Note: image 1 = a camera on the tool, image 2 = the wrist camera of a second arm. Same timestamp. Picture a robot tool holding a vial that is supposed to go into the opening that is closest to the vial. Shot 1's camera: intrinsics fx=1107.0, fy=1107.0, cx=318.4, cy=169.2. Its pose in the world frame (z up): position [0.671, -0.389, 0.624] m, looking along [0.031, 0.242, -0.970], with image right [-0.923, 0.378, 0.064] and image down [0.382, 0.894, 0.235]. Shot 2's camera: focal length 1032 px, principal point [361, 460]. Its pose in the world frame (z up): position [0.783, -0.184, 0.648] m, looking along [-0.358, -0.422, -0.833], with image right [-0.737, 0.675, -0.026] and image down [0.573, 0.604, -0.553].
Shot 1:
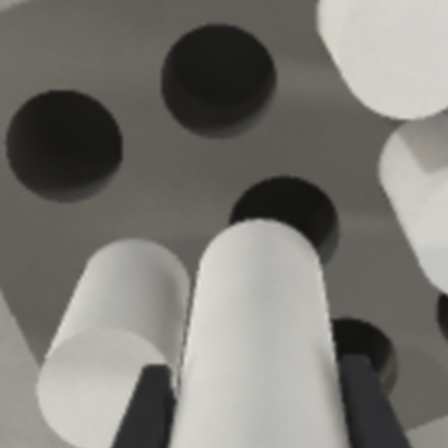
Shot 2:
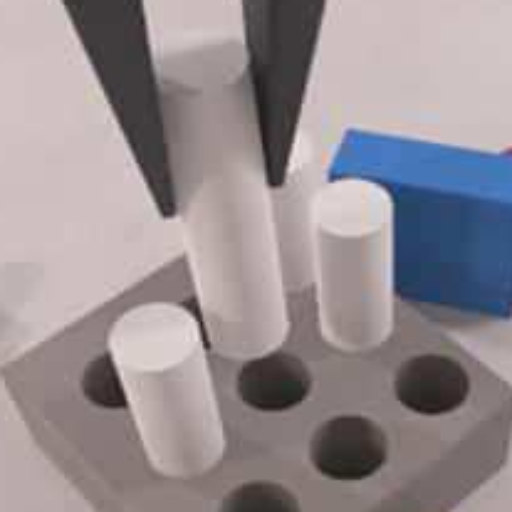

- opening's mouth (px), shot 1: [284, 230]
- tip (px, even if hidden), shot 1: [260, 276]
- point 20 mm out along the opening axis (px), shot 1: [288, 265]
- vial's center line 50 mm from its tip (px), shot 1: [259, 415]
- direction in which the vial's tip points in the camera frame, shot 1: [-0.05, -0.24, 0.97]
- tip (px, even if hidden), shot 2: [248, 330]
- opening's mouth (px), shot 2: [274, 381]
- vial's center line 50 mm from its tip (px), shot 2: [217, 177]
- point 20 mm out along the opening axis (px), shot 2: [266, 332]
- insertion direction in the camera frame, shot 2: [0.03, 0.55, 0.83]
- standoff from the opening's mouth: 24 mm
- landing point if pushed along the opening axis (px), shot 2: [258, 388]
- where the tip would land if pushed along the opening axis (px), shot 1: [258, 235]
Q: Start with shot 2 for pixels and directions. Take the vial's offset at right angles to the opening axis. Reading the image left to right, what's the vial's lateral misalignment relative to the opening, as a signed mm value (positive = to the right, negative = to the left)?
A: -5 mm
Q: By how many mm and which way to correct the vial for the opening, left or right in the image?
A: 5 mm right
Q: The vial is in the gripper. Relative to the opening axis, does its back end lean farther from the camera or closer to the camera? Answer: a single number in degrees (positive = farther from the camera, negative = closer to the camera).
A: 0
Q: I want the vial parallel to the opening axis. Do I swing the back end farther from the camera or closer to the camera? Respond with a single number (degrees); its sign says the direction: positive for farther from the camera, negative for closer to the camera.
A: 0
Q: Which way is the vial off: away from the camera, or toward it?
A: toward
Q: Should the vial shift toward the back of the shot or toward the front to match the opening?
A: Toward the back
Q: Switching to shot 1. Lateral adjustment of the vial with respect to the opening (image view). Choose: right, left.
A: Right
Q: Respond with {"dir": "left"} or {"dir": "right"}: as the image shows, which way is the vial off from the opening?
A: {"dir": "left"}
